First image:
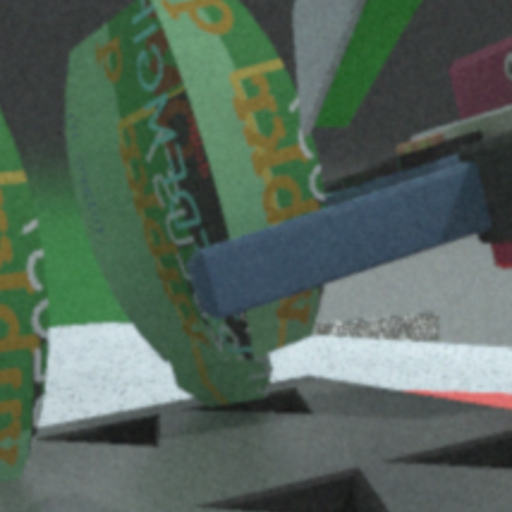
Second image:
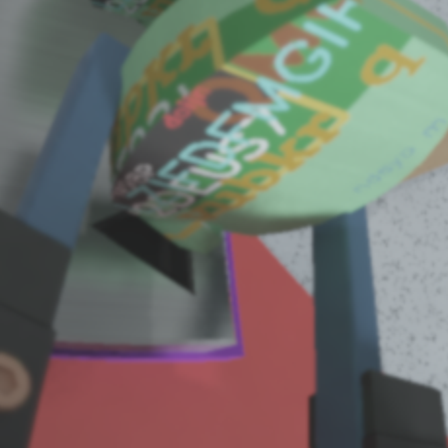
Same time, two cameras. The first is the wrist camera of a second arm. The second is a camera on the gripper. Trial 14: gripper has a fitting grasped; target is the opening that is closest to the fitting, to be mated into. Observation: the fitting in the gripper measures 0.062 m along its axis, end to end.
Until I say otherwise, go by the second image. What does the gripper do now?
Swing the fitting's rear end 4° down in the image and 11° closer to the camera, pivoting on its leading end. Shift the fitting 2.2 mm down in the image and 1.7 mm closer to the camera. Then slide it straight in.
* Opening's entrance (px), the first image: (261, 403)
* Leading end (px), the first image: (246, 396)
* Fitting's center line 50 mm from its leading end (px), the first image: (158, 93)
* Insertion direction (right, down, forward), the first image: [0.10, 0.97, 0.24]
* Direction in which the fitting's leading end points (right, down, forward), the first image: [0.30, 0.93, 0.20]
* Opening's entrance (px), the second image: (158, 233)
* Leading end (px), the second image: (161, 217)
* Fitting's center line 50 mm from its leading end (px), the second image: (344, 61)
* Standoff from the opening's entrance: 1.6 mm
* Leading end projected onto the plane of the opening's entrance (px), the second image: (158, 220)
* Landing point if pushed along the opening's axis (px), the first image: (247, 405)
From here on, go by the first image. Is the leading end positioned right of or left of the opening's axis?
Left
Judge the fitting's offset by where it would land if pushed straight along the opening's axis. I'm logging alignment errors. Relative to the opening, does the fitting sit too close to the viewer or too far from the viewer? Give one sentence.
It sits too close to the viewer.
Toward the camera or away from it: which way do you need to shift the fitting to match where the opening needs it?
Away
